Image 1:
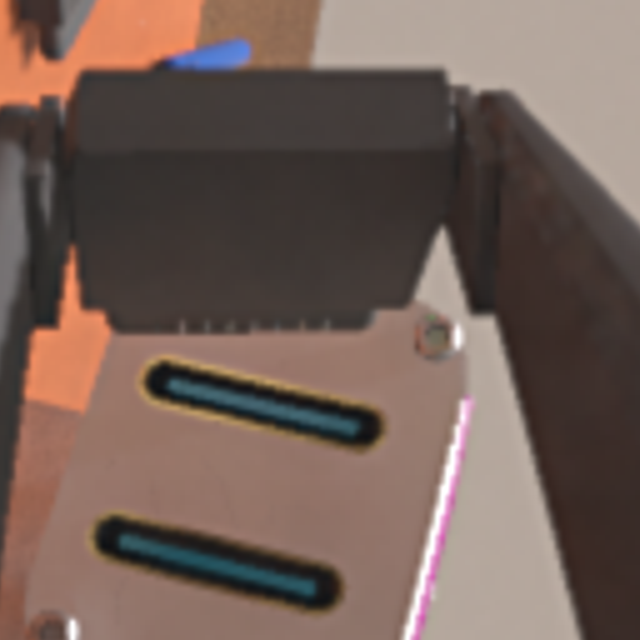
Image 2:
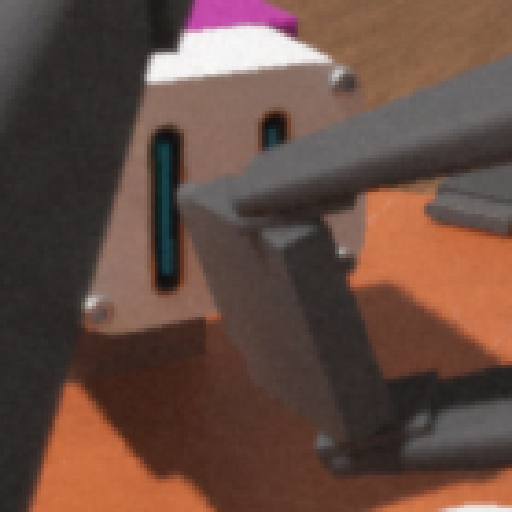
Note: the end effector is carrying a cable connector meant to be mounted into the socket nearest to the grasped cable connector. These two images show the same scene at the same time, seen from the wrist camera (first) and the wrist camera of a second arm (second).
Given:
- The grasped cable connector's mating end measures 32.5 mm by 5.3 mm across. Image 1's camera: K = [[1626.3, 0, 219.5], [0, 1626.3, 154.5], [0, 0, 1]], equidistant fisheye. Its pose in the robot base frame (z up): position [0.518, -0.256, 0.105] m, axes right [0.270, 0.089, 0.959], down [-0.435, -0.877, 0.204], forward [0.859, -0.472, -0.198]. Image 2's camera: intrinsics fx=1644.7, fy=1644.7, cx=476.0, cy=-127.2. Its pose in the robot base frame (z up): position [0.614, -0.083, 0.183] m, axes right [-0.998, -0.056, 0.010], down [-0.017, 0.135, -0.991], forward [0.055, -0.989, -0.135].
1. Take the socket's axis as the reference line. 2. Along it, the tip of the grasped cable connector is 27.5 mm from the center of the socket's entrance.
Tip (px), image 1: (241, 313)
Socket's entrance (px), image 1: (261, 404)
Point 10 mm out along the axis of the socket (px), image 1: (257, 377)
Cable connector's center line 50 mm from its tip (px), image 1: (265, 111)
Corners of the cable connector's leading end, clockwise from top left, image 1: (106, 294), (372, 290), (375, 332), (106, 336)
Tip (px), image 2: (215, 264)
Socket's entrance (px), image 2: (167, 210)
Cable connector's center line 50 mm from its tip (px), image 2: (338, 333)
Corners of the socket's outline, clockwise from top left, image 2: (151, 131), (180, 127), (182, 288), (154, 293)
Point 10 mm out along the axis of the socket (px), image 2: (186, 226)
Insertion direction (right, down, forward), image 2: [-0.51, -0.12, 0.85]
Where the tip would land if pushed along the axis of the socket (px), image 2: (161, 218)
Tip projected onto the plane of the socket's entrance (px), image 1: (254, 393)
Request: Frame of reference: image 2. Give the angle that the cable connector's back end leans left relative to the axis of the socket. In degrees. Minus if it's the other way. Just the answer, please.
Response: 0
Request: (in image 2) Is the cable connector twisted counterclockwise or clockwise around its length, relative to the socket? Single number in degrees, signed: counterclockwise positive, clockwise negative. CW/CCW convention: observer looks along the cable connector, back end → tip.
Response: 17
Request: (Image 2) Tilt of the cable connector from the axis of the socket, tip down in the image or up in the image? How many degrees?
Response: Down, 7°
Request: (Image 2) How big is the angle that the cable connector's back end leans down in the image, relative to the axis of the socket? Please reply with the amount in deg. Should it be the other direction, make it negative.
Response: -7
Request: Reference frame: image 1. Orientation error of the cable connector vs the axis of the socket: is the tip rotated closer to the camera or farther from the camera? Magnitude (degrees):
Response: Farther, 3°
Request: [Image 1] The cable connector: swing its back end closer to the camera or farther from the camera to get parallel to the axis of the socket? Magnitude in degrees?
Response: Farther, 3°
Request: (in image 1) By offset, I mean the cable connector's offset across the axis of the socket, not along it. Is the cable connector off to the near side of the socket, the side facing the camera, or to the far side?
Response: far
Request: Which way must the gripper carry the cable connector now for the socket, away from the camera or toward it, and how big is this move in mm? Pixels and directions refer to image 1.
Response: Toward the camera, 1.7 mm.
